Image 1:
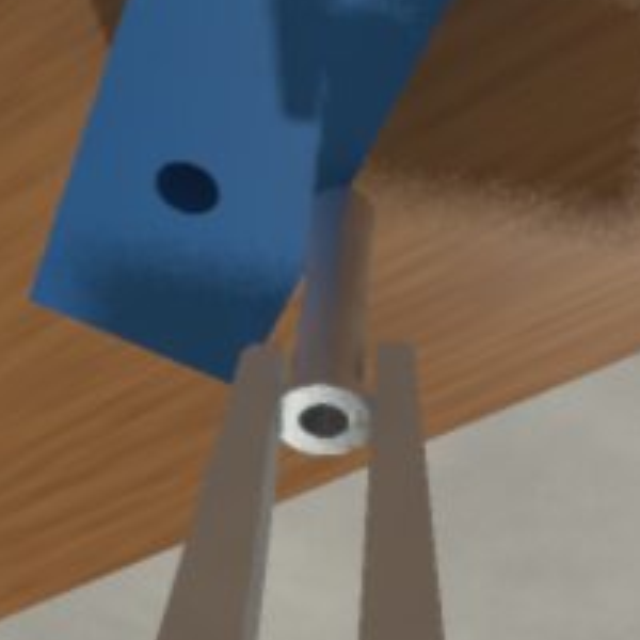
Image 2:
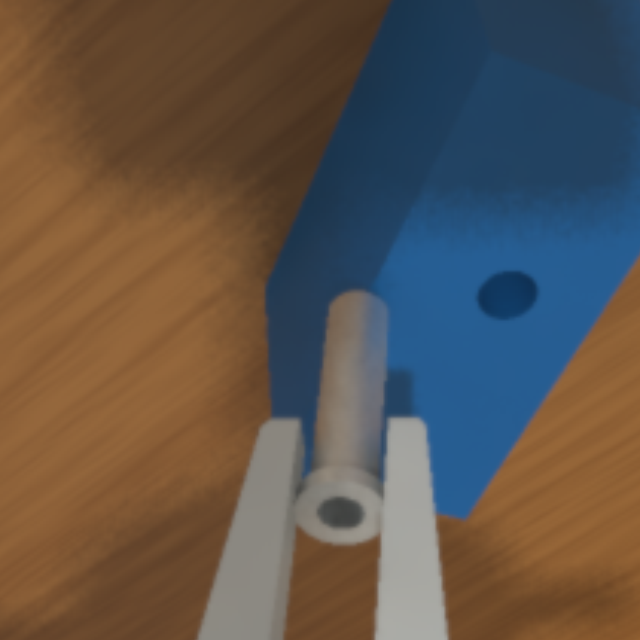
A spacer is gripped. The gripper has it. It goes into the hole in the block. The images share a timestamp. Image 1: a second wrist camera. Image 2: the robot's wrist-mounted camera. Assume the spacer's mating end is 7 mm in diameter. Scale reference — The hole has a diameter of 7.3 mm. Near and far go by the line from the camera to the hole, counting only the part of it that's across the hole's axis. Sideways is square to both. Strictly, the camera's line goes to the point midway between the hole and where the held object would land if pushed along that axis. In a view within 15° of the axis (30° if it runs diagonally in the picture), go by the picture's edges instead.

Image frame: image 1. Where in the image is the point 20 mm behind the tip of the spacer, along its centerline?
(331, 337)
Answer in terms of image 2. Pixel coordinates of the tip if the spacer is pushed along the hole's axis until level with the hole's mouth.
(357, 306)
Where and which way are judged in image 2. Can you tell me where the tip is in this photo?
(358, 314)
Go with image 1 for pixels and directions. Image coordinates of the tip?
(342, 212)
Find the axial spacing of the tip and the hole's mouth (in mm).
1.5
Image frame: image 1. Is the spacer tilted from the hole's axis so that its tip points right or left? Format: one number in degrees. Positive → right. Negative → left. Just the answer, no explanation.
-7
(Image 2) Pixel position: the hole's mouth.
(507, 295)
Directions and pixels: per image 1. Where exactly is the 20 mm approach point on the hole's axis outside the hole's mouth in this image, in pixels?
(132, 307)
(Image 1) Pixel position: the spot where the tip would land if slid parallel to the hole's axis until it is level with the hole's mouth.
(345, 204)
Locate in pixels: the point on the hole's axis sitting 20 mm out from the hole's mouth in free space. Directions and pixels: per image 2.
(538, 408)
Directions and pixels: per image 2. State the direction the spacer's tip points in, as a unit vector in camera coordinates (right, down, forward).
[-0.02, -0.71, 0.70]
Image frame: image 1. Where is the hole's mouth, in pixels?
(187, 188)
